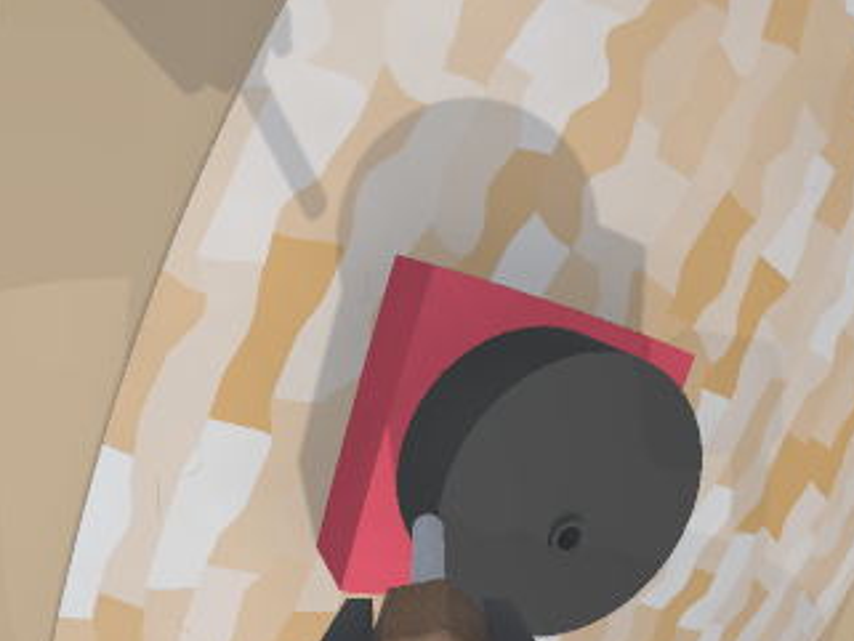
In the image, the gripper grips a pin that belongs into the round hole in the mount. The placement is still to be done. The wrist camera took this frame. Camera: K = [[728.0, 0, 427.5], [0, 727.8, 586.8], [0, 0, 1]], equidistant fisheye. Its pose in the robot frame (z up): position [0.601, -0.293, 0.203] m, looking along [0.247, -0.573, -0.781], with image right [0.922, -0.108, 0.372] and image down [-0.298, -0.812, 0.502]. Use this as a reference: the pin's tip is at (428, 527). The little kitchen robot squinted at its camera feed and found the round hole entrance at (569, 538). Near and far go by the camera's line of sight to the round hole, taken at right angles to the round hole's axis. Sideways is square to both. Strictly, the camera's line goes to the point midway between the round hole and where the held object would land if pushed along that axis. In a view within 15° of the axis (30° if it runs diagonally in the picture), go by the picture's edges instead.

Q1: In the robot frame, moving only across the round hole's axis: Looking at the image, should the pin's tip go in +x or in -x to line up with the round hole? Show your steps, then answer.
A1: Move down in the image ≈ -22.8 mm, along [-0.82, -0.57, 0.00]
Move away from the camera ≈ 38.0 mm, along [0.57, -0.82, 0.00]
x: -22.8 × -0.82 + 38.0 × 0.57 = 40.4 mm
Final answer: +x
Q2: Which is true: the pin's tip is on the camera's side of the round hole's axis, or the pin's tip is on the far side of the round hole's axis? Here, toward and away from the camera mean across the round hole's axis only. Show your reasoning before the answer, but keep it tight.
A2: Leading end at (428, 527), round hole at (569, 538)
Gap along the axis ≈ 3.7 mm
Pushed straight in, it lands at (422, 521)
Its miss has a component of 117.5 px towards the camera
Scale that way ≈ 3.09 px/mm
Offset = 117.5 / 3.09 = 38.0 mm
Final answer: Camera's side
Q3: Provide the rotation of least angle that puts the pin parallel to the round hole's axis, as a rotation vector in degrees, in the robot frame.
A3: [4, 22, 0]
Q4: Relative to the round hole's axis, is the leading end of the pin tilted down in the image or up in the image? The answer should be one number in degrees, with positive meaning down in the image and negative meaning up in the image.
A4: -15
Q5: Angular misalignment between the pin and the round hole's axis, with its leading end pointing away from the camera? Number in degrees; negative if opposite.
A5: 16
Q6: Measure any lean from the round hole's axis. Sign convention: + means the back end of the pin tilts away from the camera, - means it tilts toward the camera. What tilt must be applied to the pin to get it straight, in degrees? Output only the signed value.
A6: +16
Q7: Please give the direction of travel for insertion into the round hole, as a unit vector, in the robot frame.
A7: [0.00, 0.00, -1.00]
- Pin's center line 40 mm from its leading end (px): (428, 625)
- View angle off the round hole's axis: 43°
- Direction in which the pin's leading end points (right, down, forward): [0.00, -0.52, 0.85]
